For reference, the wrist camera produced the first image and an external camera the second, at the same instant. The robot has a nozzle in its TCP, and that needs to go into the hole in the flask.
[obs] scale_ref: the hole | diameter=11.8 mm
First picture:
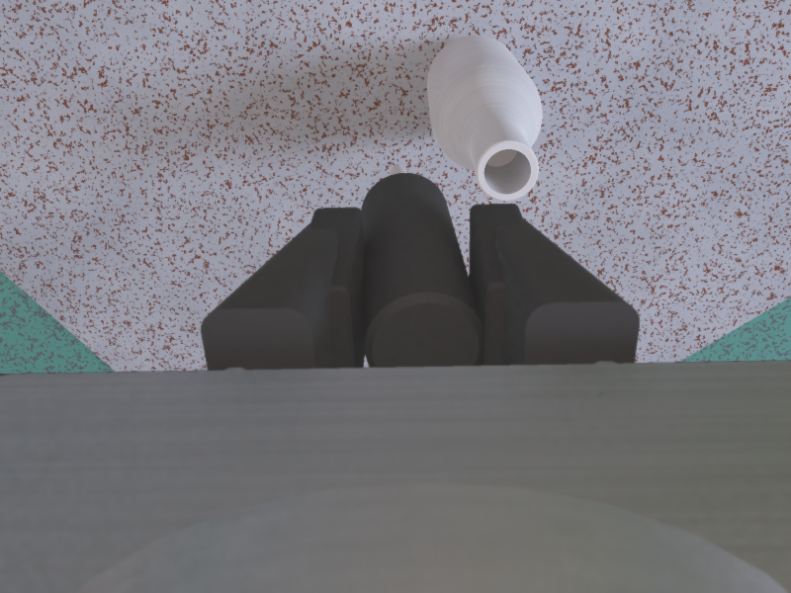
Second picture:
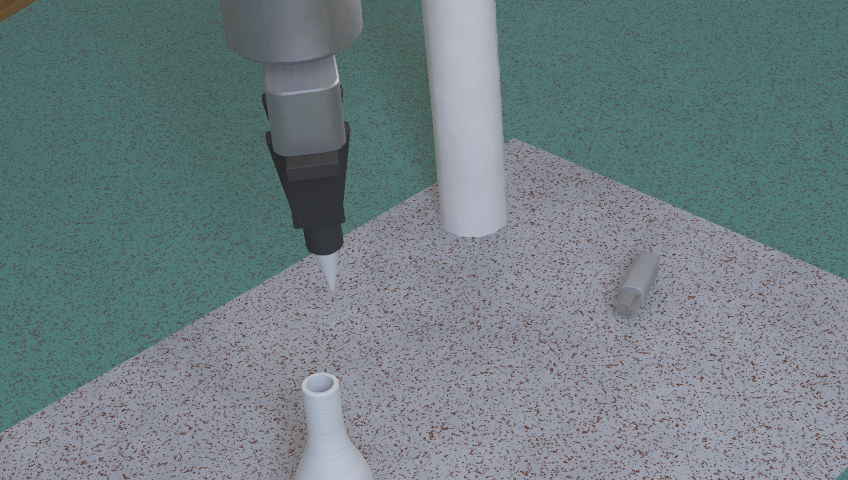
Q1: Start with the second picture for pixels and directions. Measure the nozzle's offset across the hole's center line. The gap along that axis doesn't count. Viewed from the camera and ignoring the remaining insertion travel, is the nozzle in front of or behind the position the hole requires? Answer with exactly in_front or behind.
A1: behind

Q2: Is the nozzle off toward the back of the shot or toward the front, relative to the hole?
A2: Toward the back

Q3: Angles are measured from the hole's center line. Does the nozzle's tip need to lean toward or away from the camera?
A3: It needs to lean toward the camera.

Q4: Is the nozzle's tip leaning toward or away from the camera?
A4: It's leaning away from the camera.

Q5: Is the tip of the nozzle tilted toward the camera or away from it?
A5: away

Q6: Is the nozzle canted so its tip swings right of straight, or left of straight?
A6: Right

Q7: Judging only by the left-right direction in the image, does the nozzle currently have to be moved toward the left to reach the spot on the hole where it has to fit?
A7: Yes
